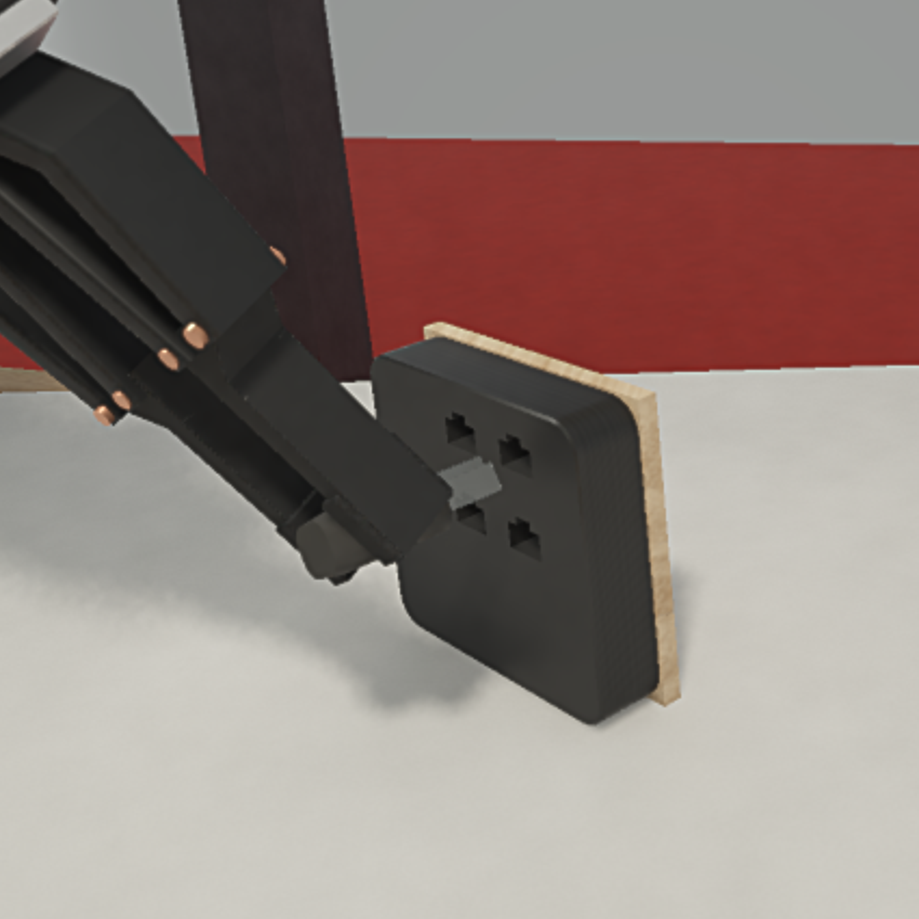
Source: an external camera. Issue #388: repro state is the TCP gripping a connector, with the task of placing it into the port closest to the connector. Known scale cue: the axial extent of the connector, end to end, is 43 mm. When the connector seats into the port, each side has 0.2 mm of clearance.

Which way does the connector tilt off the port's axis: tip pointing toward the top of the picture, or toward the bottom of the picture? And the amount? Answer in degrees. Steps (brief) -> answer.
Tip at (485, 480)
30 mm back along its center line: (370, 527)
If it were straight, that would be at (370, 527)
The difference has a component of 0.0 px toward the top of the picture
At about 4.73 px/mm, that's 0.0 / 4.73 = 0.0 mm
Its rear end leans asin(0.0 / 30) = 0° that way
Final answer: 0°
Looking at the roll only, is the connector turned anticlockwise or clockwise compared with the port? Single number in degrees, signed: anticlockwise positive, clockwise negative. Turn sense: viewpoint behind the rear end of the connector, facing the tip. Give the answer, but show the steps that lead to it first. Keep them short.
Across its tip, its midline runs from (477, 462) to (492, 498)
Matched to the port, that would run from (483, 462) to (487, 498)
So it's rolled about 29° anticlockwise
Final answer: 29
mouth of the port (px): (515, 458)
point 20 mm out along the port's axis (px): (443, 488)
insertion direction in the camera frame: [0.73, -0.25, 0.63]
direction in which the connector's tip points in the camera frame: [0.73, -0.25, 0.63]
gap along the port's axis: 9.5 mm
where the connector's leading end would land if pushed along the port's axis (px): (518, 466)
